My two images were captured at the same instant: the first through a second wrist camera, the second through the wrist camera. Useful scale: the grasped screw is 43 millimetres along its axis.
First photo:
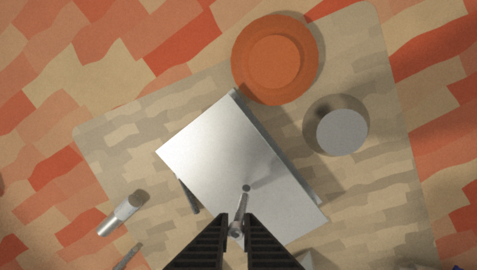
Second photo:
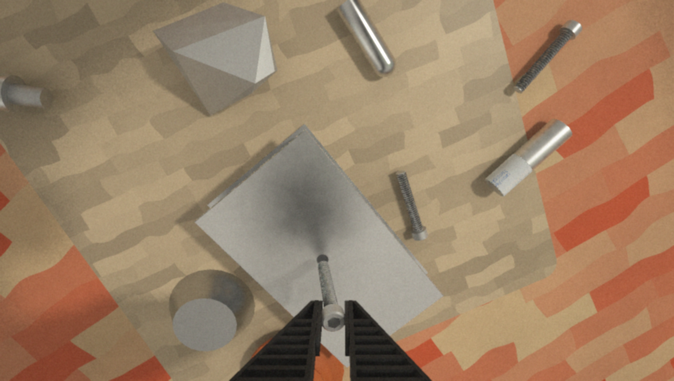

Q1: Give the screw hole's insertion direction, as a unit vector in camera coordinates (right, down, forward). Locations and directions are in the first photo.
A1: [0.11, -0.29, 0.95]

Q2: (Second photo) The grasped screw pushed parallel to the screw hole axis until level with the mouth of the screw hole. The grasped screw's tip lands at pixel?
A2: (322, 257)

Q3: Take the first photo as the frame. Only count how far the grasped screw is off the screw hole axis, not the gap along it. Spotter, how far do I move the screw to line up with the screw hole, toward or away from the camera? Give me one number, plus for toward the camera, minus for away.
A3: +1 mm

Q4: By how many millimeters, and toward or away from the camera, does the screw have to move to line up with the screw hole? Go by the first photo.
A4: 1 mm toward the camera.

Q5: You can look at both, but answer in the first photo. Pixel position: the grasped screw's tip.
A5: (245, 195)

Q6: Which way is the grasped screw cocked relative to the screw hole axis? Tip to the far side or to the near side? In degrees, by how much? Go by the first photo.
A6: Far side, 2°

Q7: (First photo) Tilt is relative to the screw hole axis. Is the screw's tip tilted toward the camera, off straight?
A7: No.

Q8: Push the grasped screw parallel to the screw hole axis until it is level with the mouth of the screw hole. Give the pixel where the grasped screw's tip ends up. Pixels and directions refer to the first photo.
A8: (246, 189)

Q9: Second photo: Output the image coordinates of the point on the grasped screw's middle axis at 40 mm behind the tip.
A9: (332, 317)

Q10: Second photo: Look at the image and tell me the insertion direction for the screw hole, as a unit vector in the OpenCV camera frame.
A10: [-0.11, -0.28, 0.95]

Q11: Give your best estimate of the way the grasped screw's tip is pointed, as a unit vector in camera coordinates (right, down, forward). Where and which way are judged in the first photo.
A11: [0.14, -0.26, 0.96]

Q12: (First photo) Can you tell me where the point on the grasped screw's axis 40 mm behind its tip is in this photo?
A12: (236, 230)

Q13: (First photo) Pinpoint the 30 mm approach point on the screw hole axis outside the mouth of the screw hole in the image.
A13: (241, 211)

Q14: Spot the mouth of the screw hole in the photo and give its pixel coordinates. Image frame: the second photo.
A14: (322, 259)

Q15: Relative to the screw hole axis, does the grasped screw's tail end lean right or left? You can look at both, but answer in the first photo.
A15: Left

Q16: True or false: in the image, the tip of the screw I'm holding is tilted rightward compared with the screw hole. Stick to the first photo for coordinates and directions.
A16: True

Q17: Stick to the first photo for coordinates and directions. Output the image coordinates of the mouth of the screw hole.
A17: (246, 188)

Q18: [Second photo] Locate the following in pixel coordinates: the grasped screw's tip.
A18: (323, 265)

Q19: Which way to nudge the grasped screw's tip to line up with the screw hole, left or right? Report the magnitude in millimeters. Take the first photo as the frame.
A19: 0 mm

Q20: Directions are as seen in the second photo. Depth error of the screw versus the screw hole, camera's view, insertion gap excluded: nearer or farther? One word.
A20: nearer

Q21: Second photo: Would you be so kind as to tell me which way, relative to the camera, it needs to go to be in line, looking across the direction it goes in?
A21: Away from the camera
